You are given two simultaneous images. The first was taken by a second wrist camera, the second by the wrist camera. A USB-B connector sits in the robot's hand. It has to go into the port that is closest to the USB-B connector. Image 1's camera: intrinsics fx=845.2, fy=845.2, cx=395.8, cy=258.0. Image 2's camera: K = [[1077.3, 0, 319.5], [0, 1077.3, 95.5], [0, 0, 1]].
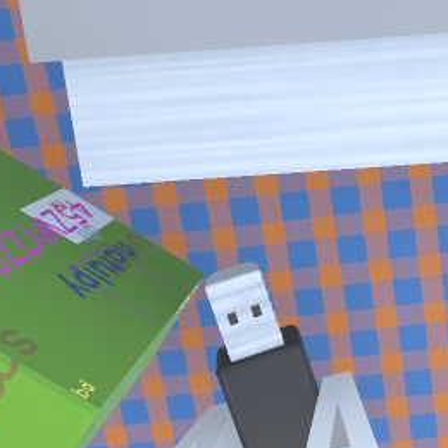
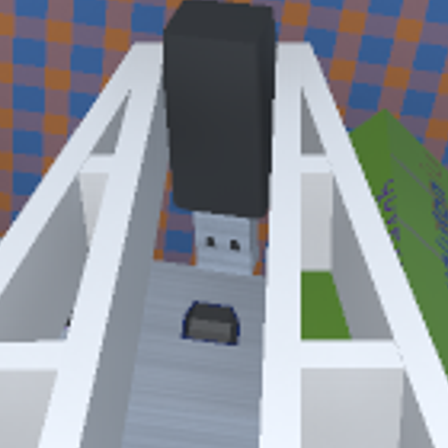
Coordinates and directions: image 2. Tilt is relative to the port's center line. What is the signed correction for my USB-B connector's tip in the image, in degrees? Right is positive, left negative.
-12°
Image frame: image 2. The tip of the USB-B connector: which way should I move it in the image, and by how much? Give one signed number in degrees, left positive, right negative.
12°
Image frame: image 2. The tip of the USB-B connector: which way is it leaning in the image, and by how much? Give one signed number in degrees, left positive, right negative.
-12°
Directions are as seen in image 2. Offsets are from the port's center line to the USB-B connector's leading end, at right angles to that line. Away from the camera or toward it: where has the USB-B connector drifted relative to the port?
Toward it
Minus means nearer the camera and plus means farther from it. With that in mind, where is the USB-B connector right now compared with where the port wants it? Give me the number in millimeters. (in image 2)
-2.3 mm
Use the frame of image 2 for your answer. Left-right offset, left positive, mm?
-0.7 mm
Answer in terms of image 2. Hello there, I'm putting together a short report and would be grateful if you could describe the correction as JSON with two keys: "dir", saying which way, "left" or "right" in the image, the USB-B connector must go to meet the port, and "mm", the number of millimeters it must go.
{"dir": "left", "mm": 0.7}
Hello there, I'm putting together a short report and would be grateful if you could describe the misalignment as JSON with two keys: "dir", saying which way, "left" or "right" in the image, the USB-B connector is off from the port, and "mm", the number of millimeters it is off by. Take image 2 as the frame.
{"dir": "right", "mm": 0.7}
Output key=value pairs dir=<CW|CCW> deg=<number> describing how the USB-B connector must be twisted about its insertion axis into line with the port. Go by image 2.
dir=CCW deg=12
